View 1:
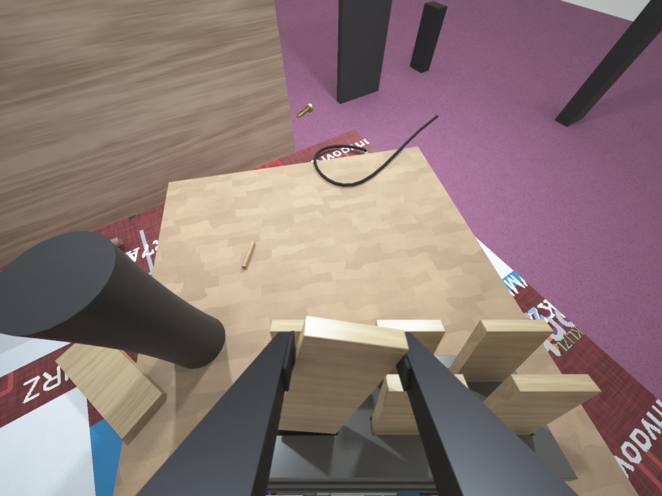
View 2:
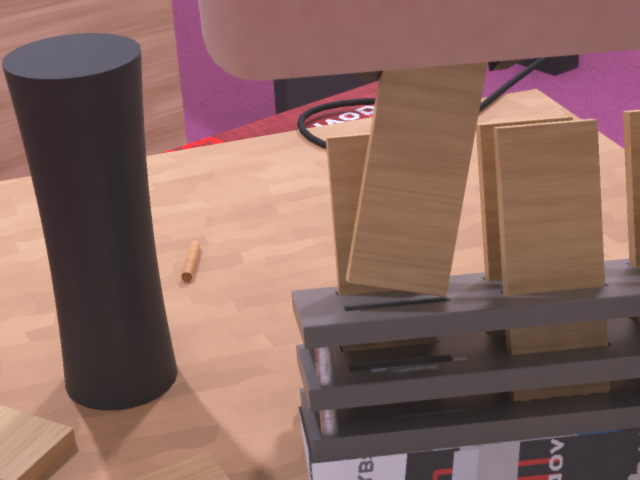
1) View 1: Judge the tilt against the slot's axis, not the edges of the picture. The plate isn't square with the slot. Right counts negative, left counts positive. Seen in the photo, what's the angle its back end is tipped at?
-12.9°
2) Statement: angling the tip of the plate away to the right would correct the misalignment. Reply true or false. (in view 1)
true
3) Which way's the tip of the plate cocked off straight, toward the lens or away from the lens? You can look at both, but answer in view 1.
Away
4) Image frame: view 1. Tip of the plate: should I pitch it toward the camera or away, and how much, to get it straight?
Toward, 4.6°
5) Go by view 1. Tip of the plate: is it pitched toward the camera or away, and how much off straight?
Away, 4.6°
